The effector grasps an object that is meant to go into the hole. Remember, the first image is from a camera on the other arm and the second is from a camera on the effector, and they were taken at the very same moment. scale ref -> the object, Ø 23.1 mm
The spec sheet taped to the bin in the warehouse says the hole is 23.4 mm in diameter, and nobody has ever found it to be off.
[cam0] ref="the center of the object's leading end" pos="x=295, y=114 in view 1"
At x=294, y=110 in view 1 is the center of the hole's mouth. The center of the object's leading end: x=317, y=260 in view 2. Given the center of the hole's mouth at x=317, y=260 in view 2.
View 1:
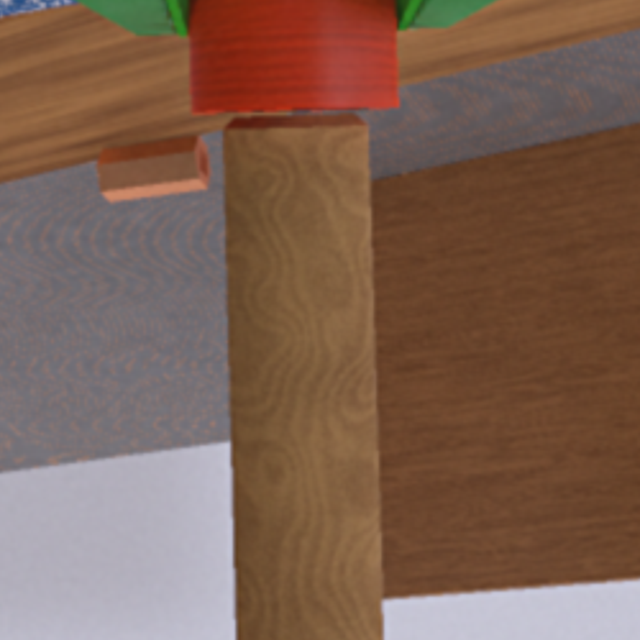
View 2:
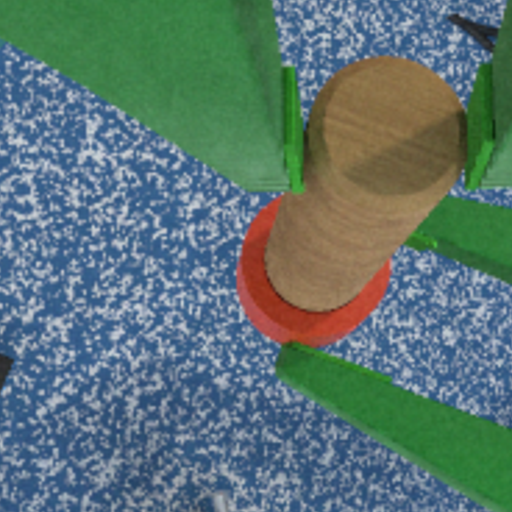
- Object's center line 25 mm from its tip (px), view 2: x=330, y=236
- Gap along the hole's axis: 0.7 mm
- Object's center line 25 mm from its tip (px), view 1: x=299, y=273

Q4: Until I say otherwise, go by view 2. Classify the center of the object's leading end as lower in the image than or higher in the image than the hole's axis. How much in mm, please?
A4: 0.0 mm
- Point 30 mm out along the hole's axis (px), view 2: x=333, y=232
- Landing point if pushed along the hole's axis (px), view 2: x=316, y=260
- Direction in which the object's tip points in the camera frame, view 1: [-0.03, -1.00, 0.05]
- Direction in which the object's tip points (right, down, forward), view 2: [-0.17, 0.20, 0.96]
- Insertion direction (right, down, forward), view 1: [-0.03, -1.00, 0.05]

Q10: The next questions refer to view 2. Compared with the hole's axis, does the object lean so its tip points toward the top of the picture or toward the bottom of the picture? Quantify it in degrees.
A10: 0.0 degrees
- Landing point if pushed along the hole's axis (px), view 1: x=294, y=110
